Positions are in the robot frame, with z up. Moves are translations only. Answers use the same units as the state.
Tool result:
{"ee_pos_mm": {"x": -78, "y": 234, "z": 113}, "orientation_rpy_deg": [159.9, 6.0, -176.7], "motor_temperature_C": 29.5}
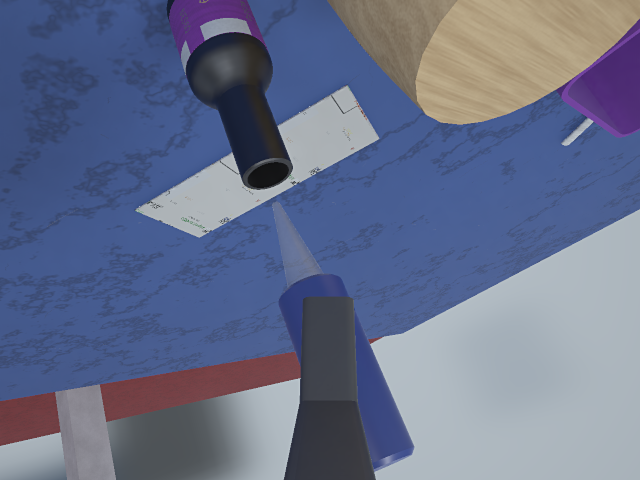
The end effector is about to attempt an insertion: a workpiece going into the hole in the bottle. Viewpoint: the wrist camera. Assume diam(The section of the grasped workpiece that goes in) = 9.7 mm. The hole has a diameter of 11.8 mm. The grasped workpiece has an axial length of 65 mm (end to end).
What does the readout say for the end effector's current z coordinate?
113 mm

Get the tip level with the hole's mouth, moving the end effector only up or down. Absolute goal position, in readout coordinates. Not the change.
{"x": -78, "y": 234, "z": 102}

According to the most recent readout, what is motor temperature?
29.5 C

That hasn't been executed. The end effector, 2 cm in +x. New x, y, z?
{"x": -58, "y": 234, "z": 113}
